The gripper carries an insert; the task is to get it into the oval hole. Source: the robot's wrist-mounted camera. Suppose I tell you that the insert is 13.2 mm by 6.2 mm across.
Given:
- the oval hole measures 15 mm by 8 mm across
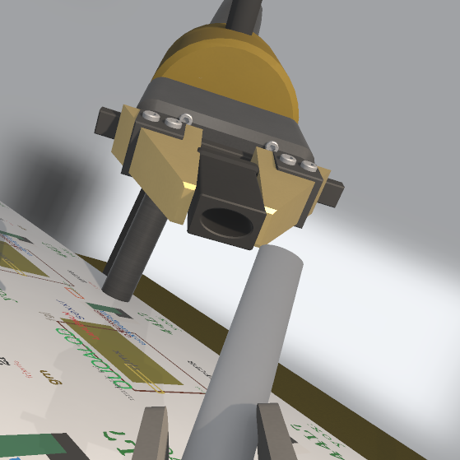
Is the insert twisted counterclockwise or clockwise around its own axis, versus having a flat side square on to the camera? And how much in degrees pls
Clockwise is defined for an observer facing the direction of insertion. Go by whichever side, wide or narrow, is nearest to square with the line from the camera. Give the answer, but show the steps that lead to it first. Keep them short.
Across its tip, its midline runs from (260,247) to (302,265)
Square to the camera, that would run from (259,249) to (303,263)
So it's rolled about 8° clockwise
So: clockwise, 8°
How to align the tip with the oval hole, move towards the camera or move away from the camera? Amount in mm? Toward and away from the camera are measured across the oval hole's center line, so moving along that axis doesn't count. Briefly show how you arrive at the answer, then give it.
Tip at (281,256), oval hole at (226,223)
Gap along the axis ≈ 5.1 mm
Pushed straight in, it lands at (278,247)
Its miss has a component of 34.1 px away from the camera
Scale that way ≈ 3.1 px/mm
Offset = 34.1 / 3.1 = 11.0 mm
So: towards, 11.0 mm
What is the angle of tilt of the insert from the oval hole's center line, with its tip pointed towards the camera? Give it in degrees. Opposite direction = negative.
6
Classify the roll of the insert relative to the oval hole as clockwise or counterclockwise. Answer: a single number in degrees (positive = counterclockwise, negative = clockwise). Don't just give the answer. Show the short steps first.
Across its tip, its midline runs from (260,247) to (302,265)
Matched to the oval hole, that would run from (260,247) to (302,265)
So it's rolled about 0°
So: 0
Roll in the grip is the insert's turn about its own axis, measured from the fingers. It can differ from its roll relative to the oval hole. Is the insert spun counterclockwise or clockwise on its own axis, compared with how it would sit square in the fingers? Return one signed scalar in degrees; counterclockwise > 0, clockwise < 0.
-18
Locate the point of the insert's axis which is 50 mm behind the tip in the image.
(236,400)
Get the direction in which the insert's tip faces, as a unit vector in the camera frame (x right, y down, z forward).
[0.30, -0.56, 0.77]
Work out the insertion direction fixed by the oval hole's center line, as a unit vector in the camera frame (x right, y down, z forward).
[-0.01, -0.45, 0.89]
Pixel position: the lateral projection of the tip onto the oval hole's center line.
(227,231)
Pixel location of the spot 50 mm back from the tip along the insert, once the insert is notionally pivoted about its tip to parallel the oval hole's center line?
(316,380)
